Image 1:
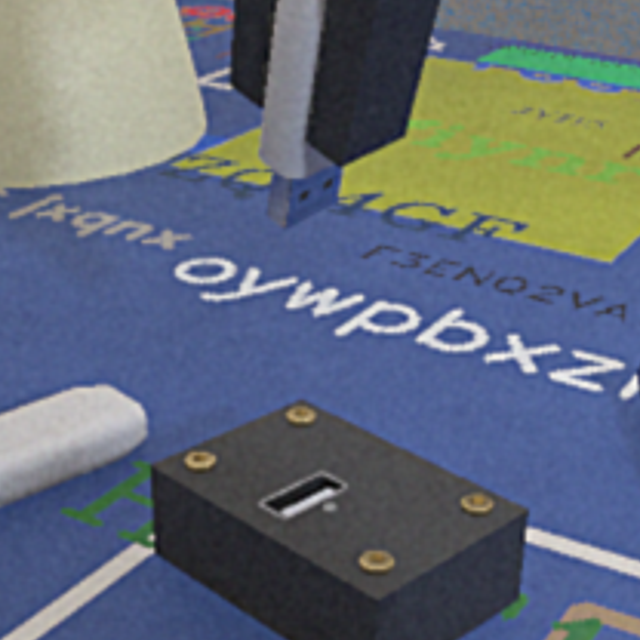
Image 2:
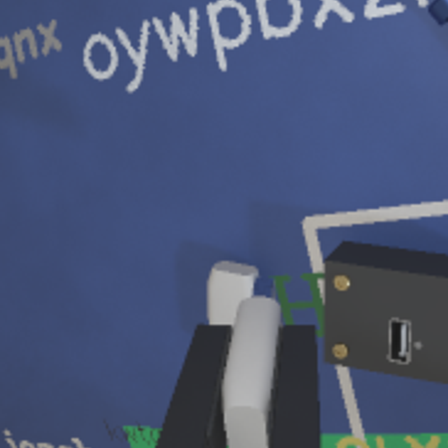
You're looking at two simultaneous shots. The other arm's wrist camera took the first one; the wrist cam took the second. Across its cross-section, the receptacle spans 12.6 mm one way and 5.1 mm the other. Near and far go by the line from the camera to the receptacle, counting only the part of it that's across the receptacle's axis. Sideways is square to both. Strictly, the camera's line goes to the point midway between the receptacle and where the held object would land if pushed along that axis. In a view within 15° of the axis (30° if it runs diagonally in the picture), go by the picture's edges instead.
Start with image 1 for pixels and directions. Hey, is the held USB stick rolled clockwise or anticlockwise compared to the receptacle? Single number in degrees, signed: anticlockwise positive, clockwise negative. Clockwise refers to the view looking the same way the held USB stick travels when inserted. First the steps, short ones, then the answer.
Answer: Across its tip, its midline runs from (292, 202) to (311, 217)
Matched to the receptacle, that would run from (292, 202) to (311, 217)
So it's rolled about 0°
Answer: 0

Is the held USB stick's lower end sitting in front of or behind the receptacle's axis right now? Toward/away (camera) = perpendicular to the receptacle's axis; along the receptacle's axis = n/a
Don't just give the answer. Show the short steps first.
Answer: Image 1: tip at (302, 209), receptacle at (304, 495)
Image 2: tip at (266, 297), receptacle at (399, 341)
Let g be the gap along the axis, d the offset away from image 1's camera, and s the offset to the right in image 1
s ≈ -0.8 mm
In image 1 it looks 45.6 mm out along the axis: 0.85 g + 0.52 d = 45.6
In image 2 it looks -32.3 mm across the axis (right is positive): -0.93 d + 0.37 s = -32.3
Solving: g = 32.6 mm, d = 34.4 mm
Answer: Behind

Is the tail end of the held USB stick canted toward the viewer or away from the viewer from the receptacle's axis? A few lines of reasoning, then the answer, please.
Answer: If it were straight, the held USB stick would be seen about 70° from end-on
It's seen about 51° from end-on
Its tail end leans 70 - 51 = 19° toward the viewer, so its tip points away from the viewer
Answer: Toward

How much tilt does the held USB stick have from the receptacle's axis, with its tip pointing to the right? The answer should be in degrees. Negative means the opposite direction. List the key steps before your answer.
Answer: Tip at (302, 209)
10 mm back along its center line: (309, 160)
If it were straight, that would be at (302, 150)
The difference has a component of 7.1 px to the right
At about 6.36 px/mm, that's 7.1 / 6.36 = 1.1 mm
Its tail end leans asin(1.1 / 10) = 6° that way, so its tip points to the left
Answer: -6

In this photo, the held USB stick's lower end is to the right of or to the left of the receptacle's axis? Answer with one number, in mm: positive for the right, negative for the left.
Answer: -0.8

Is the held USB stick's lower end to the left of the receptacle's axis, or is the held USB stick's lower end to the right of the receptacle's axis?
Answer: Left
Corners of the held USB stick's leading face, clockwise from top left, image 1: (265, 215), (319, 188), (338, 203), (284, 231)
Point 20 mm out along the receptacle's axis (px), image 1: (305, 374)
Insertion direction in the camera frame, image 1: [0.00, 0.91, 0.40]
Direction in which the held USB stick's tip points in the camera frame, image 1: [-0.10, 0.72, 0.69]
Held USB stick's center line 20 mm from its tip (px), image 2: (258, 350)
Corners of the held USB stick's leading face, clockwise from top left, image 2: (254, 276), (274, 276), (277, 318), (258, 318)
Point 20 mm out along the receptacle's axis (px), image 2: (379, 376)
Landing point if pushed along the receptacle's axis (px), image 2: (314, 250)
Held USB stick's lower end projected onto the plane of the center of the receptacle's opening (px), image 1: (300, 388)

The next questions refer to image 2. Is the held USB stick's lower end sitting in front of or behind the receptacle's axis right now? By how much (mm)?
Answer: 6.7 mm in front
